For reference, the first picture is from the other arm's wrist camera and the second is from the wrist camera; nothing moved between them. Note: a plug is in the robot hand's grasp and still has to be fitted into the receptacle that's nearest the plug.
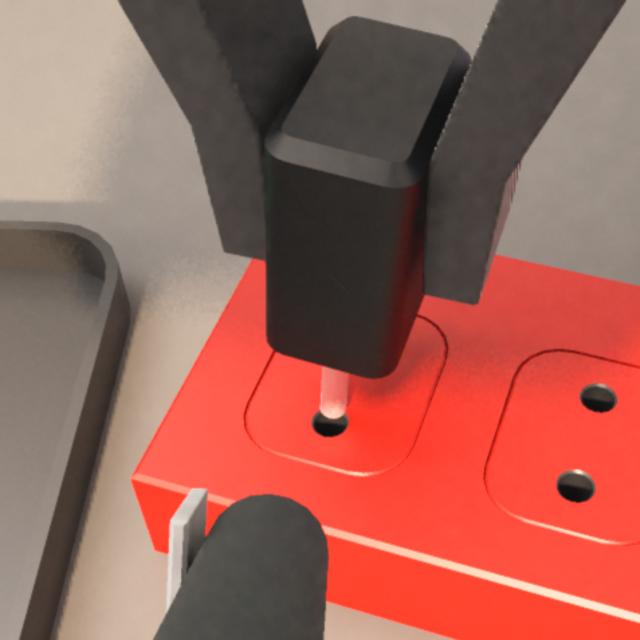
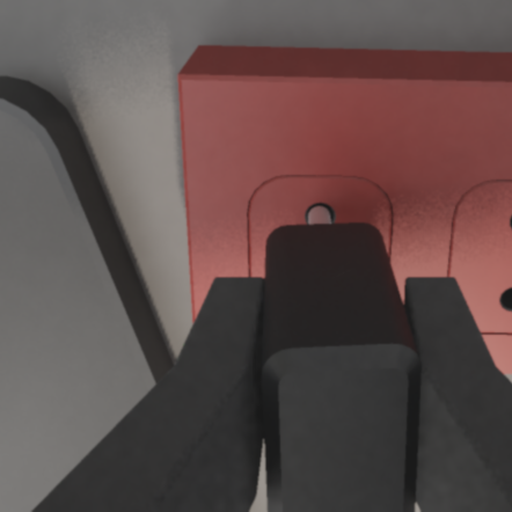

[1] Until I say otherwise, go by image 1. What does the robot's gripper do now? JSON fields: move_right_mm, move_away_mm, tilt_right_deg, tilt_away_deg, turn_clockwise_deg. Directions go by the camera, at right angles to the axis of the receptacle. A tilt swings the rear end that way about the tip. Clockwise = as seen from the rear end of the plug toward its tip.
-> {"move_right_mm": -0.4, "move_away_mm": -1.0, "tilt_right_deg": -5, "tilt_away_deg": -1, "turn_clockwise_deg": 1}
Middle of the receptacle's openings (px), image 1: (348, 380)
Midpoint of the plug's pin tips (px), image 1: (349, 369)
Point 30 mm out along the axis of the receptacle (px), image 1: (342, 258)
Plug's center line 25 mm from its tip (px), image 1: (358, 266)
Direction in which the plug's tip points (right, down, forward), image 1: [-0.07, 0.62, 0.78]
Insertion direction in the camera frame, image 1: [0.02, 0.61, 0.79]
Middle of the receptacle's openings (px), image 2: (319, 256)
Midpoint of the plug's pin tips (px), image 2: (319, 256)
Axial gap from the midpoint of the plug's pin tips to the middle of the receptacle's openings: 1.8 mm
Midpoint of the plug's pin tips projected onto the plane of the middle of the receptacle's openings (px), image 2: (319, 252)
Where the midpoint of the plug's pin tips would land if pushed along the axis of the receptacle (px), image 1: (350, 376)

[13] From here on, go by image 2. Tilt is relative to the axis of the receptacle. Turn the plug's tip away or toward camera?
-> toward

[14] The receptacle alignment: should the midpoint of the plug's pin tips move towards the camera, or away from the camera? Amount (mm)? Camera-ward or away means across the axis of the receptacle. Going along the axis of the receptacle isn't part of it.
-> 1.1 mm away

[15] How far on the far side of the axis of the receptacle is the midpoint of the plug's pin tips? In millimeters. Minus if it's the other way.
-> -1.1
